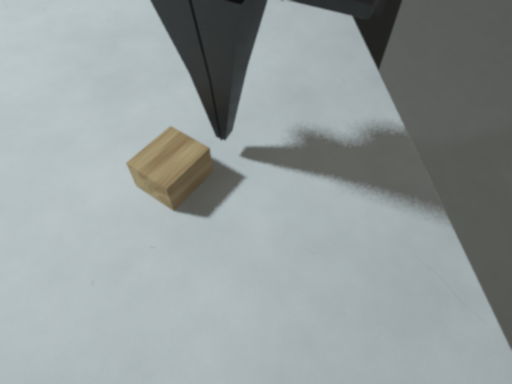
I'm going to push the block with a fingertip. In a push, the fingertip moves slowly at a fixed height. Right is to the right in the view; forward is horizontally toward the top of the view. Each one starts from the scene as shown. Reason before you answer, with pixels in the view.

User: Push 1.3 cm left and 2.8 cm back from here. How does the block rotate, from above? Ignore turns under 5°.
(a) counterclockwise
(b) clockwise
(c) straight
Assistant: Center of mass: [172, 167]
Path: [224, 135] to [199, 170]
Looking along the push, its line passes 1.7 cm left of the center of mass.
Pushing on the left turns it clockwise.
Answer: b

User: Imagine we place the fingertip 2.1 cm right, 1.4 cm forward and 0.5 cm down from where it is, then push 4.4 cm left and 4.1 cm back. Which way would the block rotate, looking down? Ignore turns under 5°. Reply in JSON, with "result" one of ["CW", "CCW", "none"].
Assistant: Center of mass: [172, 167]
Path: [258, 125] to [183, 175]
Looking along the push, its line passes 0.7 cm left of the center of mass.
Pushing on the left turns it clockwise.
Answer: {"result": "CW"}

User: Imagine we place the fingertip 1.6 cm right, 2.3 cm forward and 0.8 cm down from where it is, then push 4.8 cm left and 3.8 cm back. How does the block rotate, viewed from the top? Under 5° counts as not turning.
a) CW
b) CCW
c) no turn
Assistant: Center of mass: [172, 167]
Path: [251, 119] to [172, 161]
Looking along the push, its line passes 0.8 cm right of the center of mass.
Pushing on the right turns it counterclockwise.
Answer: b

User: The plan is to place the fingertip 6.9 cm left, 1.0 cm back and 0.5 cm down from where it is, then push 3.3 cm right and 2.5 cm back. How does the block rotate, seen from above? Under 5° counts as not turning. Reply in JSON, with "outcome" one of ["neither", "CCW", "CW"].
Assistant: Center of mass: [172, 167]
Path: [112, 152] to [159, 185]
Looking along the push, its line passes 1.2 cm right of the center of mass.
Pushing on the right turns it counterclockwise.
Answer: {"outcome": "CCW"}

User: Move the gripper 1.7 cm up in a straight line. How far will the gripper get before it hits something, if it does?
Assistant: Path of the gripper's tip: [224, 135] to [222, 114]
Height above the table: 1.4 cm to 3.1 cm
Nothing is in the way.
Answer: All the way

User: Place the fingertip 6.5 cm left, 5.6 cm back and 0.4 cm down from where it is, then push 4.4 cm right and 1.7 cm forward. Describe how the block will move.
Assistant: Center of mass: [172, 167]
Path: [98, 216] to [185, 191]
Looking along the push, its line passes 1.8 cm right of the center of mass.
Pushing on the right turns it counterclockwise.
Answer: It slides, and turns counterclockwise by about 35° (seen from above).

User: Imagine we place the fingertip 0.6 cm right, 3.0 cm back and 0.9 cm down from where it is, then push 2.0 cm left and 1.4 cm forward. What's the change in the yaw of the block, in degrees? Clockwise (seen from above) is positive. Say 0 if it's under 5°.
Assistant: Center of mass: [172, 167]
Path: [233, 182] to [201, 163]
Looking along the push, its line passes 1.6 cm right of the center of mass.
Pushing on the right turns it counterclockwise.
Answer: -23

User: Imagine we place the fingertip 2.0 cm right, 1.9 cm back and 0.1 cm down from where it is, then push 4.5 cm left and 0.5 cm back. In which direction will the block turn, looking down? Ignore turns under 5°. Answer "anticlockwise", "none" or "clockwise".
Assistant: Center of mass: [172, 167]
Path: [257, 159] to [179, 165]
The line of the push goes through the center of mass.
The fingertip meets that side 41° from head-on, so it slides along it, and the force ends up right of the center of mass.
That turns it counterclockwise.
Answer: anticlockwise
